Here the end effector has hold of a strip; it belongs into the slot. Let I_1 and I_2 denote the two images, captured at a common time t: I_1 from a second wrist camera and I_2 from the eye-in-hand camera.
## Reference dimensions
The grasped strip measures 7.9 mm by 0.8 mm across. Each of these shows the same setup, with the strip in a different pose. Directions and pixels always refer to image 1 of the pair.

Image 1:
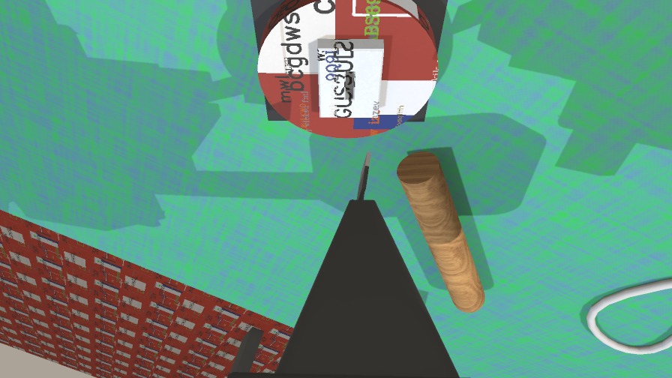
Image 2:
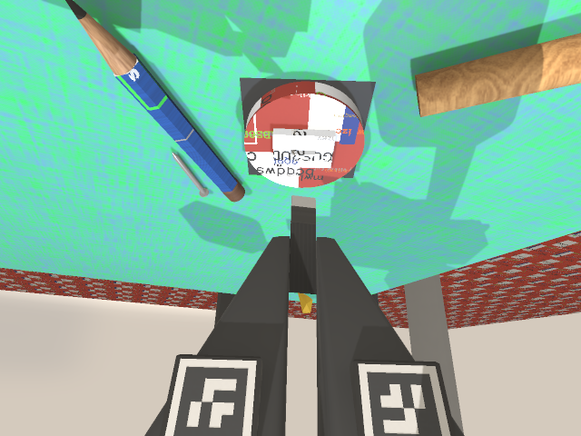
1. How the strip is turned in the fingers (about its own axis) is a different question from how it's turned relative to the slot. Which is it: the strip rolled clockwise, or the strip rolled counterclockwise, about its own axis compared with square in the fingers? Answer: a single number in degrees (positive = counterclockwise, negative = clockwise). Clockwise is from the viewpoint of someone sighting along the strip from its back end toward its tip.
-9
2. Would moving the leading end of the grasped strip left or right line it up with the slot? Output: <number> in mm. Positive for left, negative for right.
3
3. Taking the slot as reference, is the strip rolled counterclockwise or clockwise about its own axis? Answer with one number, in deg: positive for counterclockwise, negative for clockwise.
-8

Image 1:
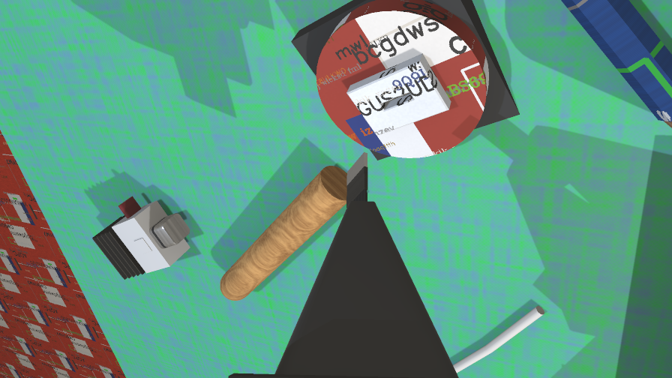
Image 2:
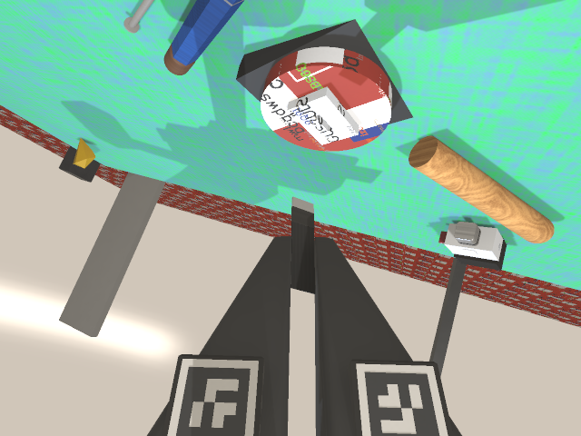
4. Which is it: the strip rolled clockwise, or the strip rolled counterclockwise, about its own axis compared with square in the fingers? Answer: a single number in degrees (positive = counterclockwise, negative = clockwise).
-28
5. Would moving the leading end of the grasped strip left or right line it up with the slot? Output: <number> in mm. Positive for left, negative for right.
-3
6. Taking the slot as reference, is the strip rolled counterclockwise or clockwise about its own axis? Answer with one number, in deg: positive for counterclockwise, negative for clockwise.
26
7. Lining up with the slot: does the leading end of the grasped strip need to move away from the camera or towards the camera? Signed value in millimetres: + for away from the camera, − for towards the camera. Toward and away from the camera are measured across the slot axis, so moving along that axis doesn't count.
3

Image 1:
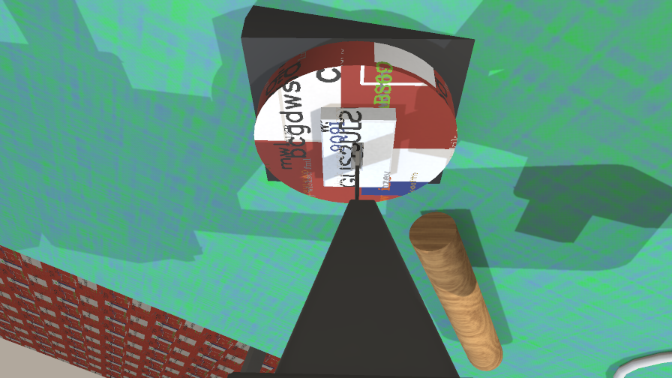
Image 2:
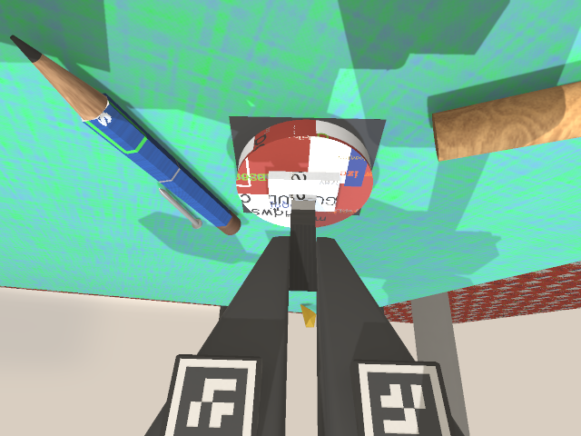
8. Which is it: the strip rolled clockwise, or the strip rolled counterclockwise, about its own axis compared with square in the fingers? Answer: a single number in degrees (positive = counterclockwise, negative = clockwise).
0
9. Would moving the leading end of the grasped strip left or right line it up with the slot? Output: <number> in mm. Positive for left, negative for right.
0
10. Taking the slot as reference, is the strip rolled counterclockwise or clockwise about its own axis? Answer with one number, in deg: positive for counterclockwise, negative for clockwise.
0
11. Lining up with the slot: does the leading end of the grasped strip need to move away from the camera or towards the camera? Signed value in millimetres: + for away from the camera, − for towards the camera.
0

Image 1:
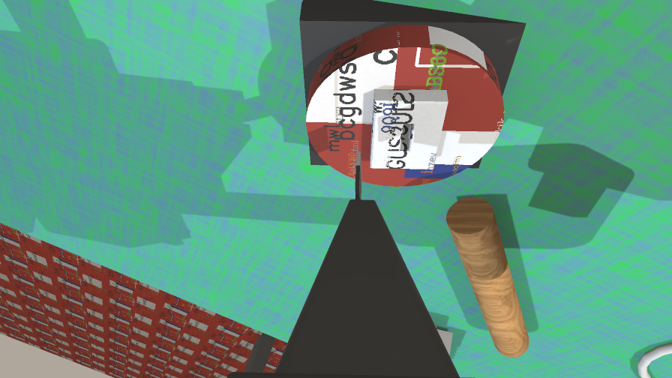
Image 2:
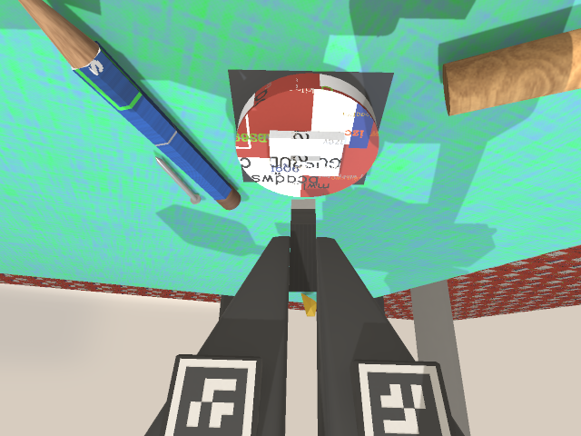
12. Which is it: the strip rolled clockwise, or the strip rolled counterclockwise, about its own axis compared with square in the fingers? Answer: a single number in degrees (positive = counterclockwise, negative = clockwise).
4
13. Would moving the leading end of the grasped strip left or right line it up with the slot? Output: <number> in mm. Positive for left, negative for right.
-11
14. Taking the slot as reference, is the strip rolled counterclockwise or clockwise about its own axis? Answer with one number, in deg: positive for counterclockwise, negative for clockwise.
4
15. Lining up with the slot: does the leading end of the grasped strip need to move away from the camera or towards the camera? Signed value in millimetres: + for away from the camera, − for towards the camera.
1
